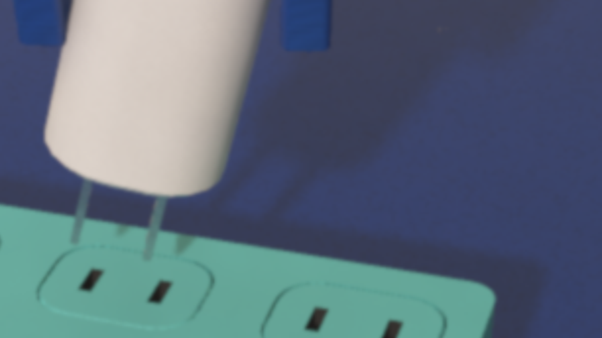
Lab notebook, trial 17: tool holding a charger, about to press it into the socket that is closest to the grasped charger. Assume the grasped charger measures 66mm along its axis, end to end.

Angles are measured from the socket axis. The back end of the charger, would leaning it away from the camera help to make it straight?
Yes
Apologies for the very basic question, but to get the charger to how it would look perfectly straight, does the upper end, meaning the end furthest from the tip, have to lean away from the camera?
Yes
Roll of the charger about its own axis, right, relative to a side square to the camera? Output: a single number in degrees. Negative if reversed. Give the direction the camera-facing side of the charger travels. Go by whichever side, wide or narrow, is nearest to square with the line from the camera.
+1
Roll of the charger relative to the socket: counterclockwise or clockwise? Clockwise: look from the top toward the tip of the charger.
counterclockwise
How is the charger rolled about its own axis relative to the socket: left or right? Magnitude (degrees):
right, 13 degrees
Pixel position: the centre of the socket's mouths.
[125, 285]
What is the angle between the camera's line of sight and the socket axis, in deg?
57 degrees
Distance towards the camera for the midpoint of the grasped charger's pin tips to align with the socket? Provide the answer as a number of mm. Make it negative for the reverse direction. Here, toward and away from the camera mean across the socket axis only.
-0.9
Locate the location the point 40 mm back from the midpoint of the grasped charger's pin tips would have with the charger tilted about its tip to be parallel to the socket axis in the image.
[105, 33]
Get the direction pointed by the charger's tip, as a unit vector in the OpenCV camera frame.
[-0.15, 0.80, 0.58]
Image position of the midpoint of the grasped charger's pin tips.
[111, 243]
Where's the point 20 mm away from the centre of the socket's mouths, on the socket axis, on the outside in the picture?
[123, 187]
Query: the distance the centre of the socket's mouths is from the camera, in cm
35.2 cm
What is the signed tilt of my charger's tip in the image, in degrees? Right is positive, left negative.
-12°
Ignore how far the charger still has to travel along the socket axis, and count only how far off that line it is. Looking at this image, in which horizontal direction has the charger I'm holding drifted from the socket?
To the left.
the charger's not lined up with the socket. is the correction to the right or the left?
to the right
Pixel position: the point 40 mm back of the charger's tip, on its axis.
[159, 44]
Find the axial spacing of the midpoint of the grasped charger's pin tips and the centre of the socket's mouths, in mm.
9.4 mm
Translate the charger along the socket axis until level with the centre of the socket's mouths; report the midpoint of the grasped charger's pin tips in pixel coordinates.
[113, 288]
